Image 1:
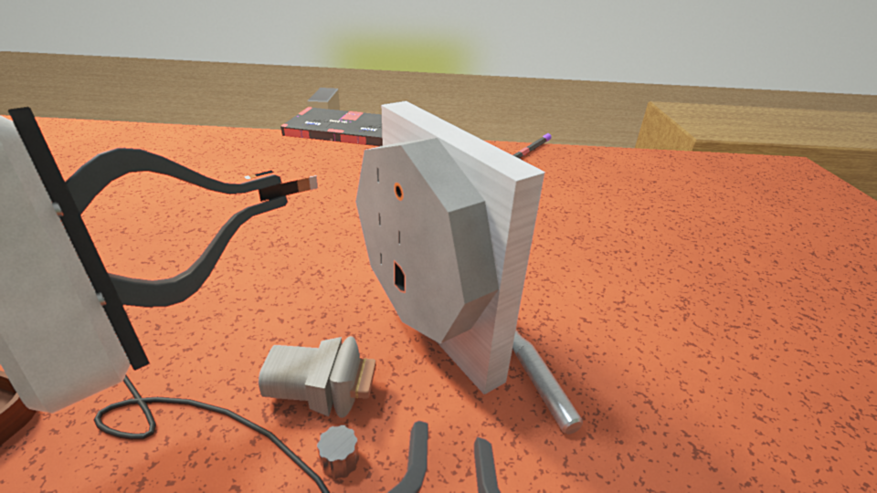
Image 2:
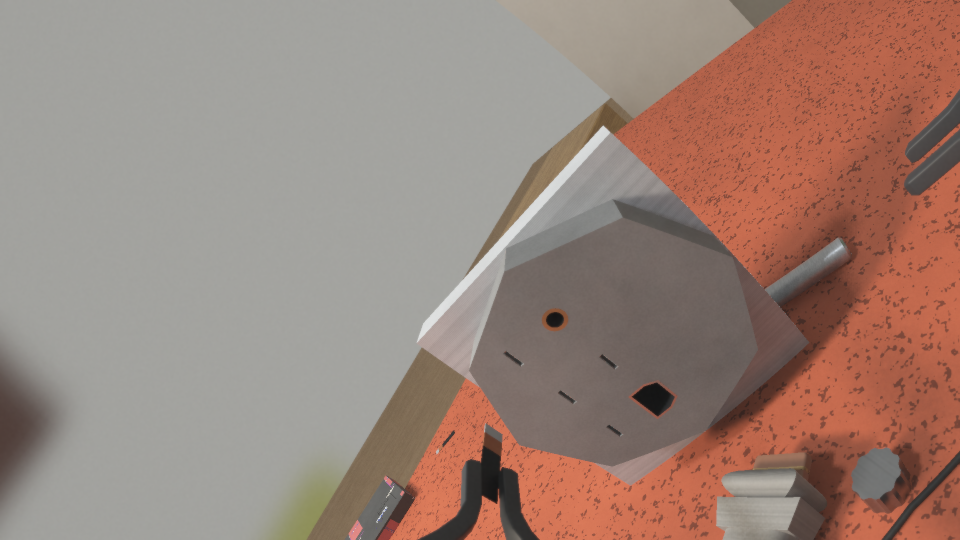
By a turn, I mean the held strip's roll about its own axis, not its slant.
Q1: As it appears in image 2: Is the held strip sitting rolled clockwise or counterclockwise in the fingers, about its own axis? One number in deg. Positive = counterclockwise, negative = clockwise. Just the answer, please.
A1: -20.7
